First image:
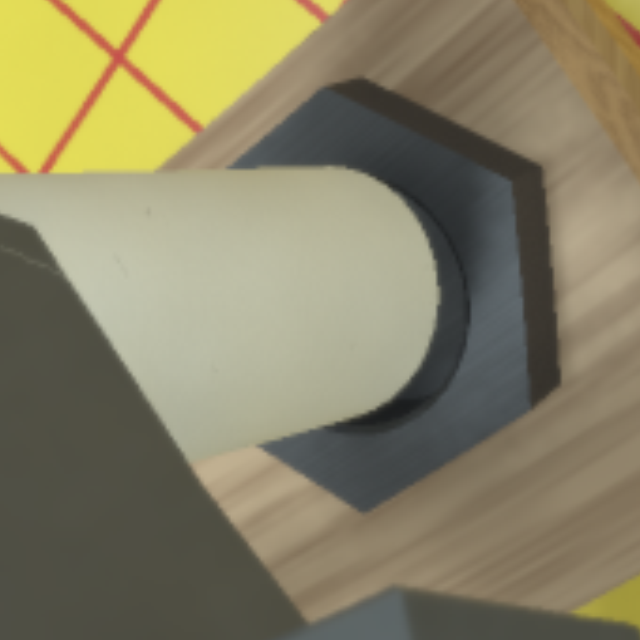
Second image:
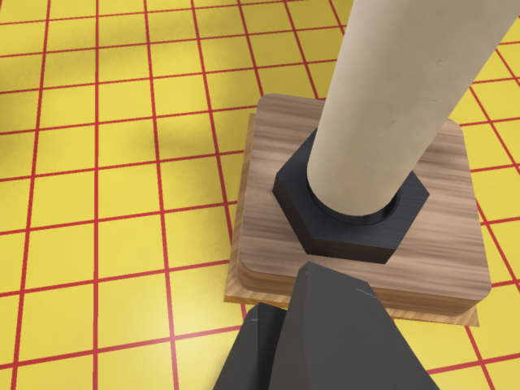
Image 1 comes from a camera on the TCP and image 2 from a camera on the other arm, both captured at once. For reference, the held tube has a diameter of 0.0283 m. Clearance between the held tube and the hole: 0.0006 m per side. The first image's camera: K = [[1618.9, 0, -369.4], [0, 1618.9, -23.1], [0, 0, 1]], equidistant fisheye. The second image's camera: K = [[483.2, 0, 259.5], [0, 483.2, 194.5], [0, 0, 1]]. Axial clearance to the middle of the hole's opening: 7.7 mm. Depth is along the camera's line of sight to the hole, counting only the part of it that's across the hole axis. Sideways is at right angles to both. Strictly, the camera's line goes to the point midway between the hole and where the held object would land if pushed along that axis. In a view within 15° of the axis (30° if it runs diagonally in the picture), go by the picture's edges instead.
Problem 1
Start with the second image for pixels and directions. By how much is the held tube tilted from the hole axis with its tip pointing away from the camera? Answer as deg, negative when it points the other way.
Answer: 8
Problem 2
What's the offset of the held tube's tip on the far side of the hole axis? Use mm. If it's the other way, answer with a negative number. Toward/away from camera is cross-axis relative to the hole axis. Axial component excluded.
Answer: -2.7
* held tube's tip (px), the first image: [325, 293]
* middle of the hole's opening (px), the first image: [347, 305]
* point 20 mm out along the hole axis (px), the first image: [265, 345]
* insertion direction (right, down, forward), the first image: [0.78, -0.05, 0.63]
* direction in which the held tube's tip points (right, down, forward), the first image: [0.80, 0.08, 0.59]
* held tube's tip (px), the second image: [352, 173]
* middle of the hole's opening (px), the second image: [353, 183]
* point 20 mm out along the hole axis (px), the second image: [372, 145]
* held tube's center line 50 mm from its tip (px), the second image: [403, 64]
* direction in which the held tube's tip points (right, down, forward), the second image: [-0.05, 0.43, 0.90]
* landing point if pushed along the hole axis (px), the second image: [345, 187]
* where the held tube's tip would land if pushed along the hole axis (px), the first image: [355, 279]
